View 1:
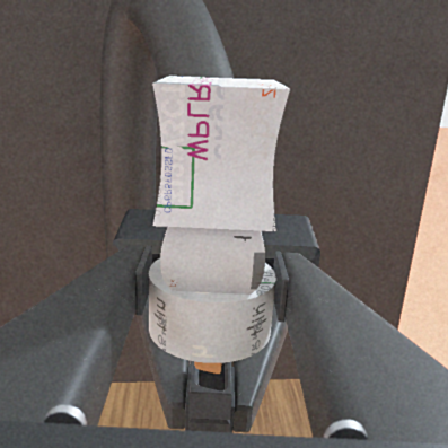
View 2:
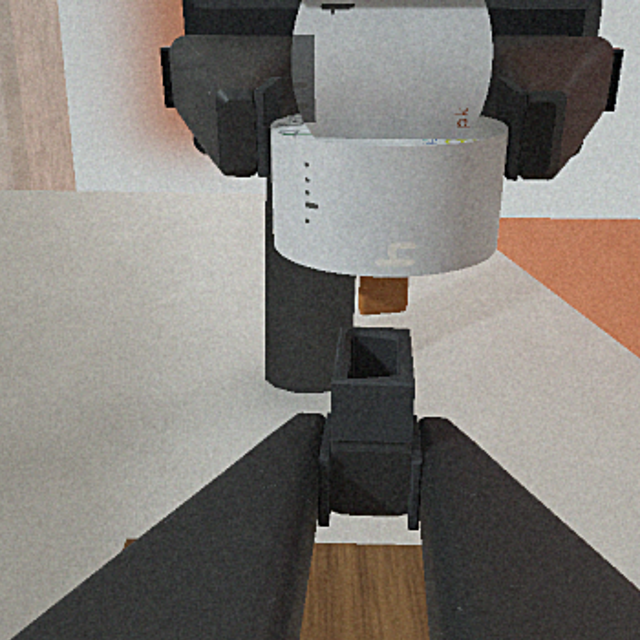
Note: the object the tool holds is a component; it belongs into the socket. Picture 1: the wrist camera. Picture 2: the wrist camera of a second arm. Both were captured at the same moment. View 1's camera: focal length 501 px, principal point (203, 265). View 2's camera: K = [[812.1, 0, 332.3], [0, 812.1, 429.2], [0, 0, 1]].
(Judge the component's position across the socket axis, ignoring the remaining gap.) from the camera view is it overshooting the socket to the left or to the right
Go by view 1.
to the left

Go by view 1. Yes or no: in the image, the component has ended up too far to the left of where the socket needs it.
Yes

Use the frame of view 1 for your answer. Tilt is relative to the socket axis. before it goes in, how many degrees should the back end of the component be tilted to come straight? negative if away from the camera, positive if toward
+3°

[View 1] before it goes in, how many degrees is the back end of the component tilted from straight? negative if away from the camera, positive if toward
-3°

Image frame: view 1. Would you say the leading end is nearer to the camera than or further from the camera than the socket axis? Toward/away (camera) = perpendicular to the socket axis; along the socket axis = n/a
nearer

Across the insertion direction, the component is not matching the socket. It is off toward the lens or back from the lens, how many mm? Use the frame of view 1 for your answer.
Toward the lens, 5.1 mm.

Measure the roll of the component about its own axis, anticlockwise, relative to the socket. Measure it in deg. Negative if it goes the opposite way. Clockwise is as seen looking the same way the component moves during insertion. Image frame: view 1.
0

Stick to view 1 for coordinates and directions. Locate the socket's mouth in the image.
(211, 365)

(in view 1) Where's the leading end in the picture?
(208, 353)

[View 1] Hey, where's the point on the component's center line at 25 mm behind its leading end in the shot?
(212, 275)

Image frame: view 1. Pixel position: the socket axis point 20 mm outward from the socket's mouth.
(213, 310)

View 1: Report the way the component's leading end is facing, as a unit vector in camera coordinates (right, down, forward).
[-0.04, 0.92, 0.39]

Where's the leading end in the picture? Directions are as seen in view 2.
(383, 293)

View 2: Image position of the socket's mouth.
(374, 352)

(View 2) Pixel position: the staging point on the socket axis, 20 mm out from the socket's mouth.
(378, 227)

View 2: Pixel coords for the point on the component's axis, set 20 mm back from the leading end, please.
(387, 166)

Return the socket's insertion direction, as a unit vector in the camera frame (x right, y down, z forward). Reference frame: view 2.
[-0.01, 0.90, 0.43]

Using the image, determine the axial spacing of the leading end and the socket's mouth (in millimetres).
8.3 mm

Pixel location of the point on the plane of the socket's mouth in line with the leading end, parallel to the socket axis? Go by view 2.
(381, 341)

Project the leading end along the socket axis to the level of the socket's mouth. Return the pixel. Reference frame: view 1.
(207, 375)
